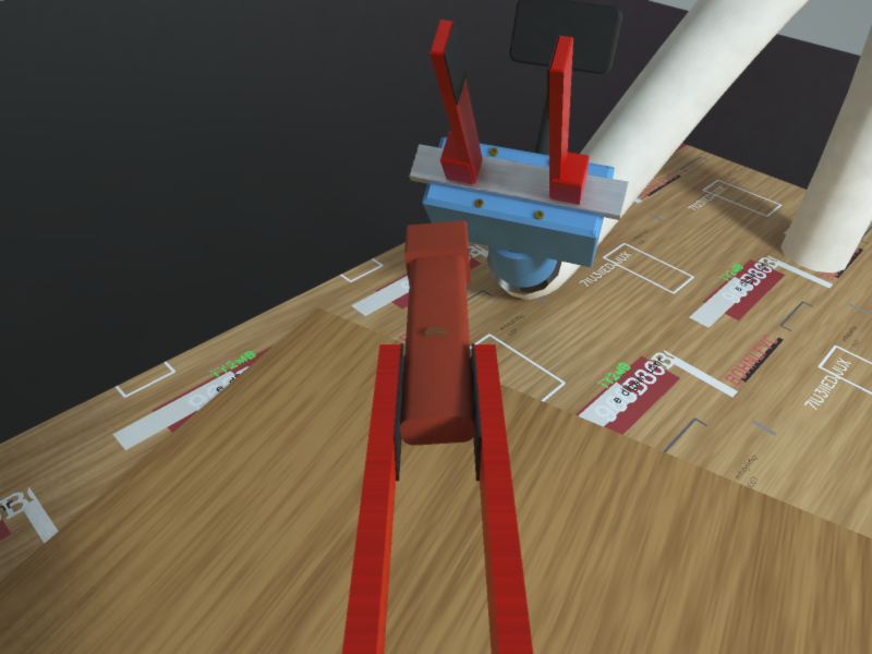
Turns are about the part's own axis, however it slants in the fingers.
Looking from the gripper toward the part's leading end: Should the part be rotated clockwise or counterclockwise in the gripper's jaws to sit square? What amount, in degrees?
Clockwise, 5°
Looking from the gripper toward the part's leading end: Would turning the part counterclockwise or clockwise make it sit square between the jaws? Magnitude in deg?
Clockwise, 5°
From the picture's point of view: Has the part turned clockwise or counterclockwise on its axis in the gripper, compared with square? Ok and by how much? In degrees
Counterclockwise, 5°
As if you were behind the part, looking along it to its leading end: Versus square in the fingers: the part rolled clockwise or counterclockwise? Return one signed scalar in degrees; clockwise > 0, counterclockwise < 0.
-5
